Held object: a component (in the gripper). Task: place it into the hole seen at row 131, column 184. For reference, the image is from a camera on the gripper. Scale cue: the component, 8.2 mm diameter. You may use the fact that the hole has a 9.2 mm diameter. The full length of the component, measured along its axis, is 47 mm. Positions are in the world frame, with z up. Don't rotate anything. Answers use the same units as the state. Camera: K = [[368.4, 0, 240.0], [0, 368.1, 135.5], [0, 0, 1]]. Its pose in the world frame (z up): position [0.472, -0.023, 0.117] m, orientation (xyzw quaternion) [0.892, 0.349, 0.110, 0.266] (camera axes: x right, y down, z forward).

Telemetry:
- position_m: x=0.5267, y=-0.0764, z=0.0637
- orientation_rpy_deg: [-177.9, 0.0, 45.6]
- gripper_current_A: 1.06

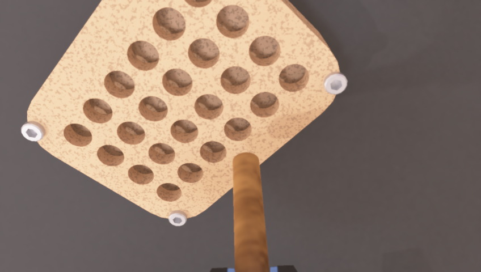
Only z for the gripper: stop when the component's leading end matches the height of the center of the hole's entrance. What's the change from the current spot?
x=0.0000, y=0.0000, z=-0.0116
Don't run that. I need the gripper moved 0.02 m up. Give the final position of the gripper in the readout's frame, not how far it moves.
x=0.5267, y=-0.0764, z=0.0837
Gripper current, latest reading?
1.06 A
